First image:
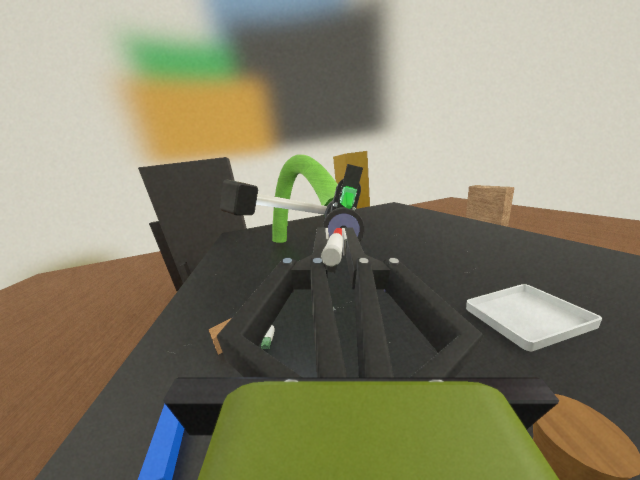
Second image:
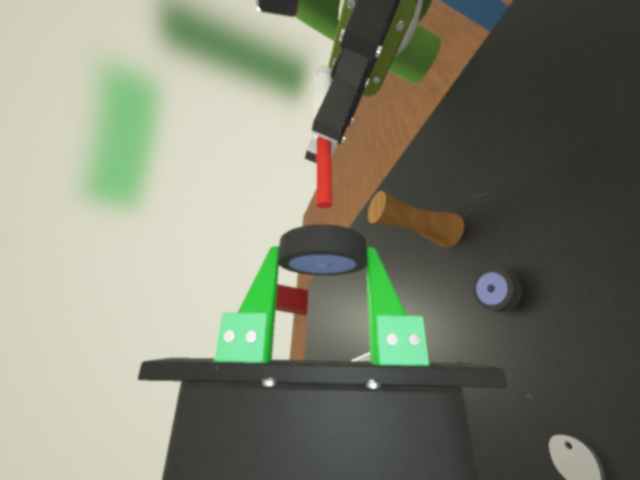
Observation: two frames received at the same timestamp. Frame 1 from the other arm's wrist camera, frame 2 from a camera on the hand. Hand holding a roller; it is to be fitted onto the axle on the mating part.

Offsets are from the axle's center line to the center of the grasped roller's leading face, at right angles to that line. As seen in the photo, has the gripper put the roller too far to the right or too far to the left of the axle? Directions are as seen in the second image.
It has put it too far to the left.
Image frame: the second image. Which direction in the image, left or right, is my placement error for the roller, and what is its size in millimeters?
Left, 1.0 mm
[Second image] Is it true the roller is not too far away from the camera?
No
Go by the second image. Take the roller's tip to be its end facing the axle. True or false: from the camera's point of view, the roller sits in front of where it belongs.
False
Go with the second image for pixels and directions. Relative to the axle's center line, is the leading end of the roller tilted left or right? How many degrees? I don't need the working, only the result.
Right, 1°
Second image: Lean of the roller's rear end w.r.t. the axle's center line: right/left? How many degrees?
Left, 1°
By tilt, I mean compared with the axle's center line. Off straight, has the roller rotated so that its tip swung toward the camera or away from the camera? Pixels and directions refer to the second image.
Away from the camera
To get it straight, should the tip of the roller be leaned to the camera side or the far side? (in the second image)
Lean it 5° to the camera side.
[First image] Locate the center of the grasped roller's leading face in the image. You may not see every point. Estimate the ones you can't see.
[343, 229]
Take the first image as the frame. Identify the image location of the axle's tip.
[338, 232]
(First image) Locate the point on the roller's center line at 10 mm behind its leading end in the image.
[343, 227]
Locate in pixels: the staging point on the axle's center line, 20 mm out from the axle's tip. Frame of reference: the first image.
[339, 228]
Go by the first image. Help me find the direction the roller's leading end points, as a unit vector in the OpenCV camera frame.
[-0.06, 0.22, -0.97]
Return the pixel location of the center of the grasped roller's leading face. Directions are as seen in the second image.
[322, 241]
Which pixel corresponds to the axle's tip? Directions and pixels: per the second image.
[324, 205]
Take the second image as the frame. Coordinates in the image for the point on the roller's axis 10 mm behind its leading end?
[322, 263]
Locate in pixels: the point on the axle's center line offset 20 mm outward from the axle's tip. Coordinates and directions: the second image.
[324, 247]
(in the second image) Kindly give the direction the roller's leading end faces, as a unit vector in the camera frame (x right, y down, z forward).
[0.02, -0.93, 0.37]
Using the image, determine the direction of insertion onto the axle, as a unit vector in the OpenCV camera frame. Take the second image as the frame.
[0.00, -0.96, 0.29]
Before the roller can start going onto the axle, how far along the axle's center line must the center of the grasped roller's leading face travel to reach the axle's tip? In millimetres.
16.3 mm
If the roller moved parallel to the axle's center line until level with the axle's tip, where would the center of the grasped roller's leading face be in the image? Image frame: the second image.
[322, 208]
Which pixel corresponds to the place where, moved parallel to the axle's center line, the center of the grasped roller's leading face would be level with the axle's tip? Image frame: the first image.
[343, 232]
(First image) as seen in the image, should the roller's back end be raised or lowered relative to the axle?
it should be lowered.
